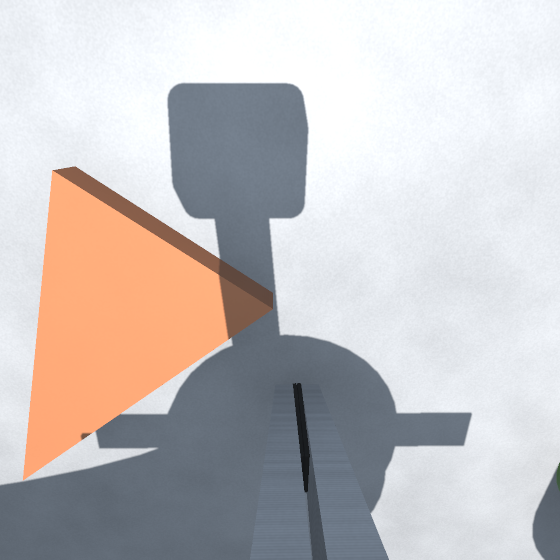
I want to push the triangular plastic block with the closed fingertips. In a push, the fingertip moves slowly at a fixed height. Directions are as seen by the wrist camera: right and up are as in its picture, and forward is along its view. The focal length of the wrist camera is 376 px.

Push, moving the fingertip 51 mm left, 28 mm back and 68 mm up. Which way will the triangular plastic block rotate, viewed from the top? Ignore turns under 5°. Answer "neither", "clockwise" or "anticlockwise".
anticlockwise

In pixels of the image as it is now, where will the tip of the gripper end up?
(125, 195)
